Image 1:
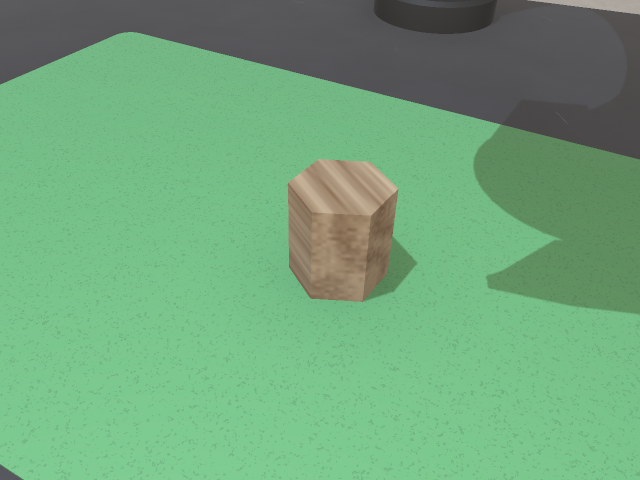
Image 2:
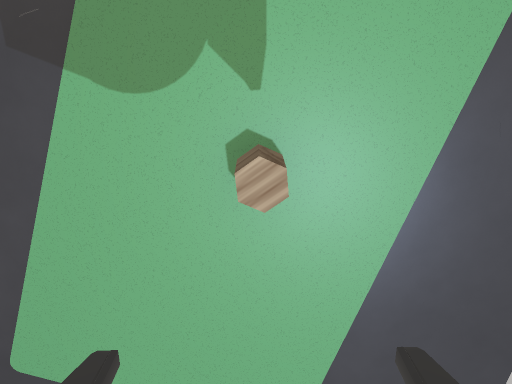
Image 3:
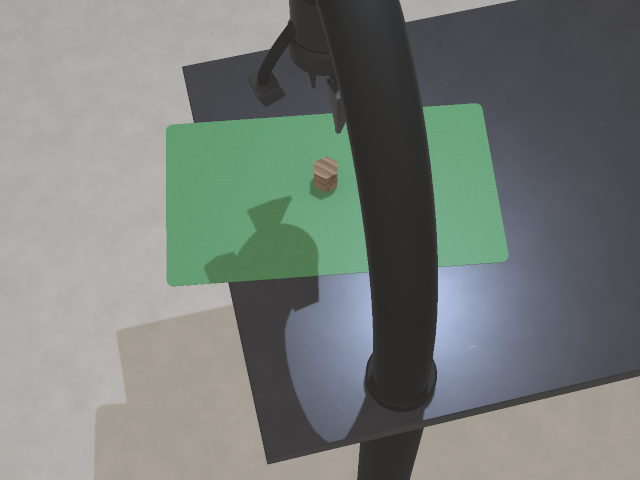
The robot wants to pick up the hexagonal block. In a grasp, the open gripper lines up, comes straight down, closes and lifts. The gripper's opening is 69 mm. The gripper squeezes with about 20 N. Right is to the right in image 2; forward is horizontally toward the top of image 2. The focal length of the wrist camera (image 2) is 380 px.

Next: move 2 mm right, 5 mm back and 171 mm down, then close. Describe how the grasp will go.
It's held firmly, and lifts cleanly.

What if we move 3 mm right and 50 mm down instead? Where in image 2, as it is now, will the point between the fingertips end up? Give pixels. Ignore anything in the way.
(265, 259)

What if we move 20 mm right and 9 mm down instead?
(330, 330)

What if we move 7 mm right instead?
(284, 354)
